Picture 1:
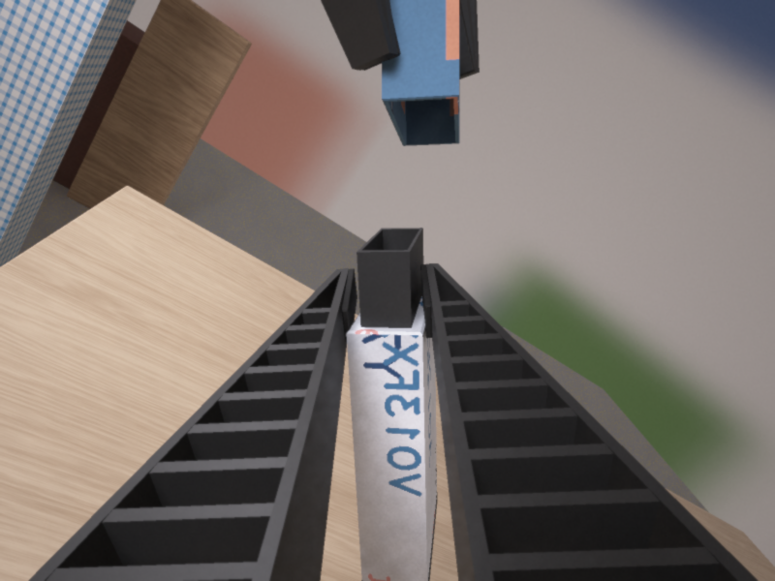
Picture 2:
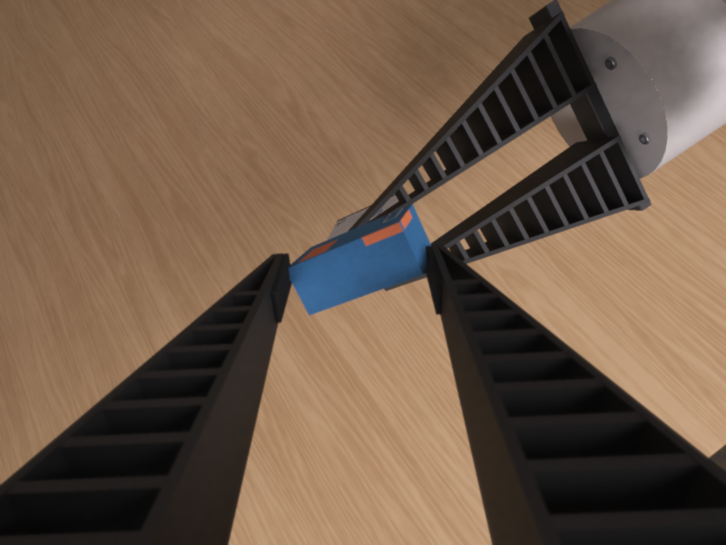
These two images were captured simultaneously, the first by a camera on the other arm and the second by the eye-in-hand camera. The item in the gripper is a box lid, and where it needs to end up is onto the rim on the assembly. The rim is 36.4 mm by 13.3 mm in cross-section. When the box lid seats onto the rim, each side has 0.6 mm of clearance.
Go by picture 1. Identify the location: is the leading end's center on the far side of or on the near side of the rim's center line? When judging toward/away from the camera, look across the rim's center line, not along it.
near side
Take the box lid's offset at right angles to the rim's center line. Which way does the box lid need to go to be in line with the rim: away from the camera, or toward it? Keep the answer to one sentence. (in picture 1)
It needs to go away from the camera.
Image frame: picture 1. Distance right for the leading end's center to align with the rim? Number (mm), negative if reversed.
-9.5
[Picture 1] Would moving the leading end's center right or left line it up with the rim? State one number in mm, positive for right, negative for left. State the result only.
-9.5
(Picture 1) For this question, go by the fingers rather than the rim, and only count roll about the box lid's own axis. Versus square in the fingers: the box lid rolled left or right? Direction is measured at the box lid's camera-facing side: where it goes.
right
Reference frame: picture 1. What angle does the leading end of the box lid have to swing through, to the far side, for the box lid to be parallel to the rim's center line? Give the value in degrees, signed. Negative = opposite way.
+15
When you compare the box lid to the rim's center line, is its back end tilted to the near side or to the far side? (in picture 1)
far side
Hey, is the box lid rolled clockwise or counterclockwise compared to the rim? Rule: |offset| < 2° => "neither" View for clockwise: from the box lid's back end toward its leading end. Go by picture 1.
neither
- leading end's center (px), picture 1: (426, 125)
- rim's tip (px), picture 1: (393, 238)
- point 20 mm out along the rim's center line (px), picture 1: (391, 165)
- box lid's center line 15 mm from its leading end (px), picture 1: (426, 65)
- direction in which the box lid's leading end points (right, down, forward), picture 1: [0.00, 1.00, 0.03]
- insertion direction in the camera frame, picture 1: [0.04, 0.96, 0.28]
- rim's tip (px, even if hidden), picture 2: (373, 258)
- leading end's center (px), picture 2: (370, 248)
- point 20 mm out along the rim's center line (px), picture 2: (373, 270)
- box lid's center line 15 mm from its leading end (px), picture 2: (358, 262)
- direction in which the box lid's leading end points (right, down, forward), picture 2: [0.26, -0.35, 0.90]
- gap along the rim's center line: 29.8 mm
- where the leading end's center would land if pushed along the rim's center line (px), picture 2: (371, 233)
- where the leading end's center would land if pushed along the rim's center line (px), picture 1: (428, 240)
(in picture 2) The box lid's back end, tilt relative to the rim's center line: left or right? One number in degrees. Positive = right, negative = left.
-13
